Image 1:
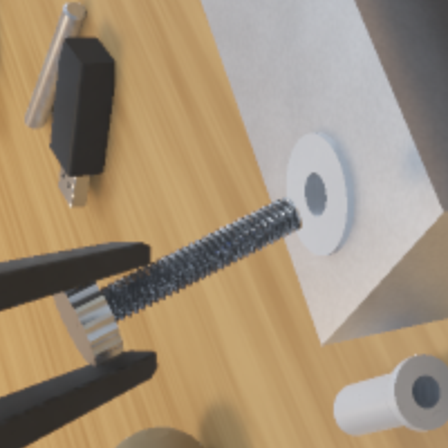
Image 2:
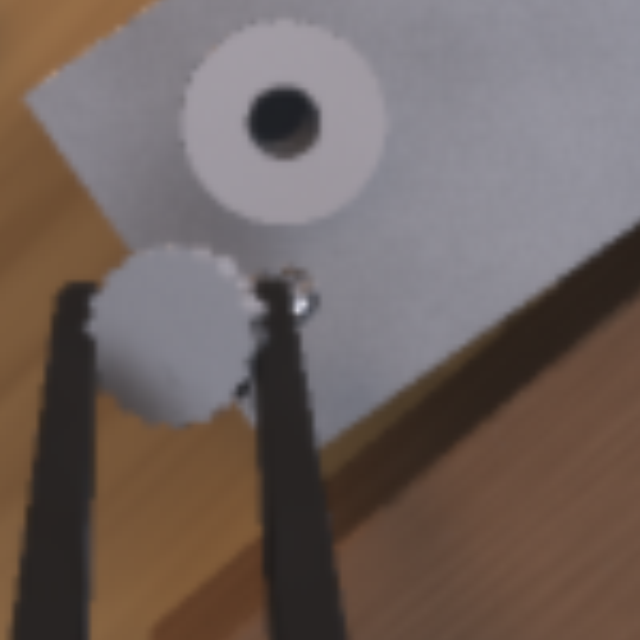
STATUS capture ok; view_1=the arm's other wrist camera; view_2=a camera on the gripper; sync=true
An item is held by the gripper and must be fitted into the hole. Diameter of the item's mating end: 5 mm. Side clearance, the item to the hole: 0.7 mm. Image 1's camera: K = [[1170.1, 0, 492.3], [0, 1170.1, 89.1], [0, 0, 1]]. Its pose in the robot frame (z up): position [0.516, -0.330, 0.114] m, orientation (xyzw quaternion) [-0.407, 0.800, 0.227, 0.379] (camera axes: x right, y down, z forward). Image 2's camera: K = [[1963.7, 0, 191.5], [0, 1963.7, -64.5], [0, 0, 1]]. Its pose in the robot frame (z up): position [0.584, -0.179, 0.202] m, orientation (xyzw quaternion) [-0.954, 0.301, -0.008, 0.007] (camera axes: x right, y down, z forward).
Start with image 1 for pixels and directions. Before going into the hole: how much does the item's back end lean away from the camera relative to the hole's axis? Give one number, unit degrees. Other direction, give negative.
7
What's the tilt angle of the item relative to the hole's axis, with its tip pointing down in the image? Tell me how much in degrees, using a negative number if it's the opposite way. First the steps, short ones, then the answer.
Tip at (293, 212)
30 mm back along its center line: (73, 323)
If it were straight, that would be at (58, 243)
The difference has a component of 82.3 px down in the image
At about 8.69 px/mm, that's 82.3 / 8.69 = 9.5 mm
Its back end leans asin(9.5 / 30) = 18° that way, so its tip points up in the image
Final answer: -18
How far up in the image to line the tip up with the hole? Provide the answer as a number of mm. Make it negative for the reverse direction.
2.1
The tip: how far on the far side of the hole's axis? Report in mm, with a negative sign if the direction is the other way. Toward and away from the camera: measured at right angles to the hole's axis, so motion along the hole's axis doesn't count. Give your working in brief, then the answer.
Tip at (293, 212), hole at (315, 194)
Gap along the axis ≈ 10.7 mm
Pushed straight in, it lands at (363, 203)
Its miss has a component of 46.7 px towards the camera
Scale that way ≈ 3.56 px/mm
Offset = 46.7 / 3.56 = 13.1 mm
Final answer: -13.1
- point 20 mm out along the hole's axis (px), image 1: (183, 210)
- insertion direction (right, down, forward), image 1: [0.79, -0.06, 0.61]
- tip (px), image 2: (290, 296)
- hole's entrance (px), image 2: (284, 122)
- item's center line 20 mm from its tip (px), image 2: (215, 321)
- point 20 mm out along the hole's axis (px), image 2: (299, 142)
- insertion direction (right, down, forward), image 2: [-0.01, 0.02, 1.00]
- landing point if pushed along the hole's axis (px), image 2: (283, 276)
